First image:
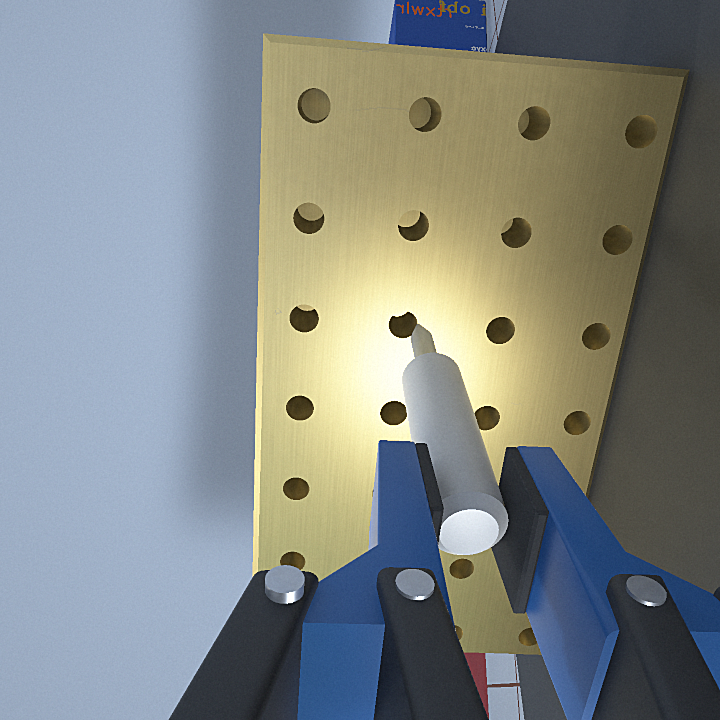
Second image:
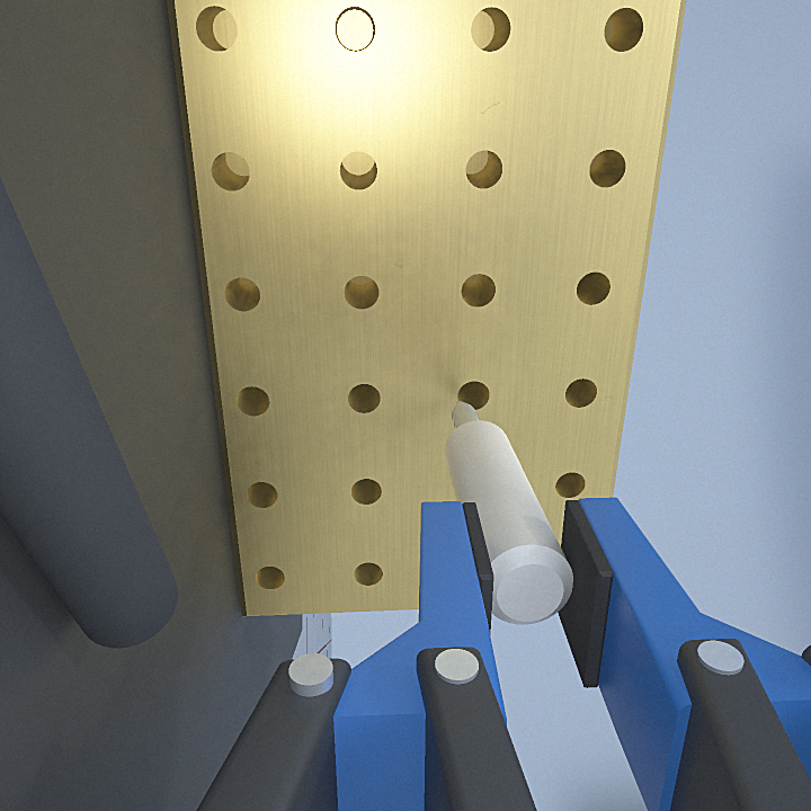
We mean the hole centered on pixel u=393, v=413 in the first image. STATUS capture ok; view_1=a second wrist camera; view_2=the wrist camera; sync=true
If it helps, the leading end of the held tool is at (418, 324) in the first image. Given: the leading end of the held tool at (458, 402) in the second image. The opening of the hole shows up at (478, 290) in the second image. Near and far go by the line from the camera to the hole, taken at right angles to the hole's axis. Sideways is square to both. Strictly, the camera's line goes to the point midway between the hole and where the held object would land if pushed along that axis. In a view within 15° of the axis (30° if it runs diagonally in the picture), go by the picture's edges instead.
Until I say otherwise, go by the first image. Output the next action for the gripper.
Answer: Tilt the held tool's back end 5.7° closer to the camera, pivoting on its tip. Shift the held tool 12.5 mm left and 25.1 mm farther from the camera. Then guide it straight in.
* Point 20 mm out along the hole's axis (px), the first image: (399, 447)
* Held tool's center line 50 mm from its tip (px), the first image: (443, 428)
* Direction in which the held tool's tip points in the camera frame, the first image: [-0.02, -0.46, 0.89]
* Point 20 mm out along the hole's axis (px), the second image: (493, 320)
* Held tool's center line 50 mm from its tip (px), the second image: (493, 496)
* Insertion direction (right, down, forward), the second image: [-0.06, -0.44, 0.90]
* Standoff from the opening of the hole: 1.7 mm
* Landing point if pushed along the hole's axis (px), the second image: (457, 399)
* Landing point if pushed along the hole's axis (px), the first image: (417, 322)
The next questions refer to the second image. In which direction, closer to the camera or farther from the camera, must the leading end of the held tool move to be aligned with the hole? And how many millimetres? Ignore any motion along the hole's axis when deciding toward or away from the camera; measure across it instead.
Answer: Closer, 24.6 mm
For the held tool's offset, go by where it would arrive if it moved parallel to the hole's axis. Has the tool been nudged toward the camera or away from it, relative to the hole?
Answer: Away from it
